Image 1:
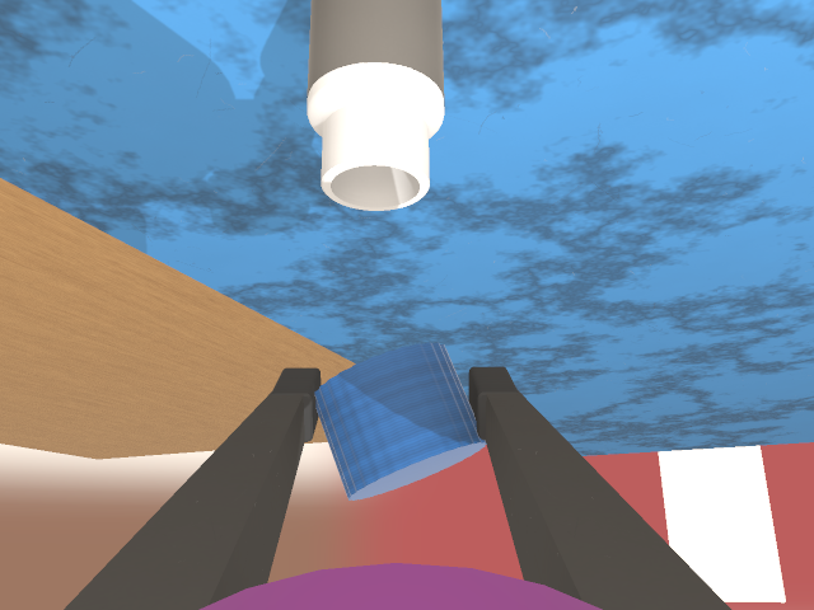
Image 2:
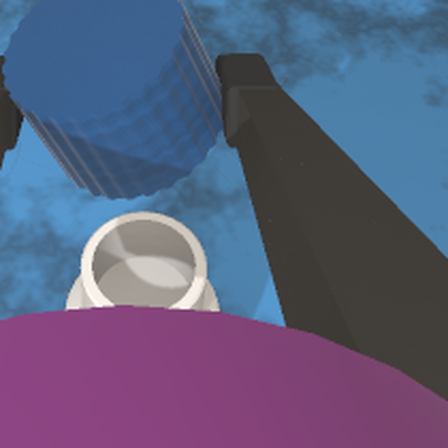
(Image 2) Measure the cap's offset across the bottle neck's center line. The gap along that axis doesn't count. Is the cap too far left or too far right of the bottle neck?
left

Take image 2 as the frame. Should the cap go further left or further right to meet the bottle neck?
right

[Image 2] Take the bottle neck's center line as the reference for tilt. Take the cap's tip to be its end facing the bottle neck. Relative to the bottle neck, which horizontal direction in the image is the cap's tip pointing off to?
Right

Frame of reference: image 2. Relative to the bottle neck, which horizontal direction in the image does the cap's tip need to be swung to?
Left

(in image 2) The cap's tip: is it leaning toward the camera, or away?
away
